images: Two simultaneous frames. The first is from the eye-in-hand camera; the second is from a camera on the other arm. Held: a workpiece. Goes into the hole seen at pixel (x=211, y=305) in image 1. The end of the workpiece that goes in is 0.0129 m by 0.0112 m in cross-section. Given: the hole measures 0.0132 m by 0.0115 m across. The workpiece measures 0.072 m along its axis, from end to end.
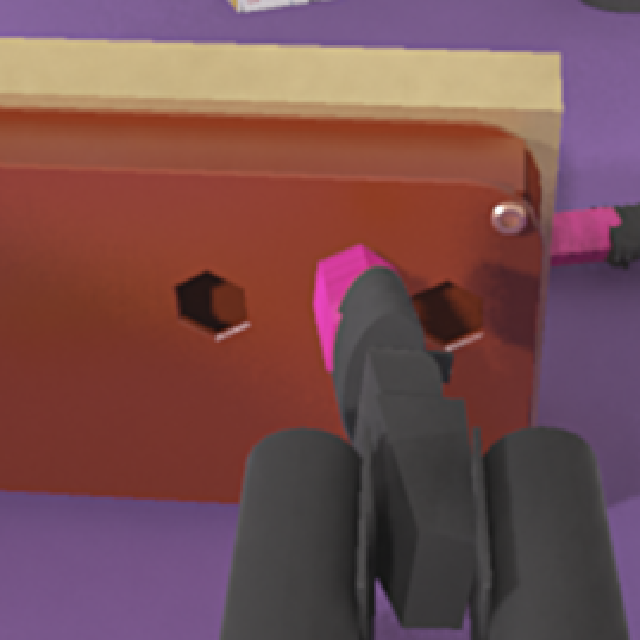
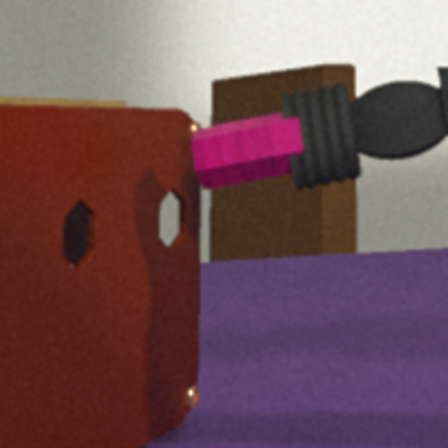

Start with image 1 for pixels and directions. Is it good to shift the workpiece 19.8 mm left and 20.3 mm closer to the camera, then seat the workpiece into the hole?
No. That move goes the wrong way. Swing the workpiece's back end 9° left and 14° farther from the camera, pivoting on its tip. Twist it 9° counterclockwise, as seen from its back end. Move the workpiece 19.8 mm left and 20.3 mm farther from the camera. Then slide it straight in.
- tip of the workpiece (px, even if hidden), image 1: [354, 285]
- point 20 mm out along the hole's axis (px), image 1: [182, 380]
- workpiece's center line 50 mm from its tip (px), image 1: [405, 460]
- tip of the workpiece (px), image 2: [199, 160]
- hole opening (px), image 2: [80, 234]
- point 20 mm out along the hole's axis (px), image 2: [178, 235]
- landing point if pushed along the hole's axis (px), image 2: [145, 160]
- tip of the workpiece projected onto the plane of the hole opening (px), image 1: [364, 242]
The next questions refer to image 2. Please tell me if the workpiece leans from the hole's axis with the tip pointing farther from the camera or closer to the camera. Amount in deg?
closer, 13°
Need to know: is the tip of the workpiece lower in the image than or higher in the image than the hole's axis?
higher
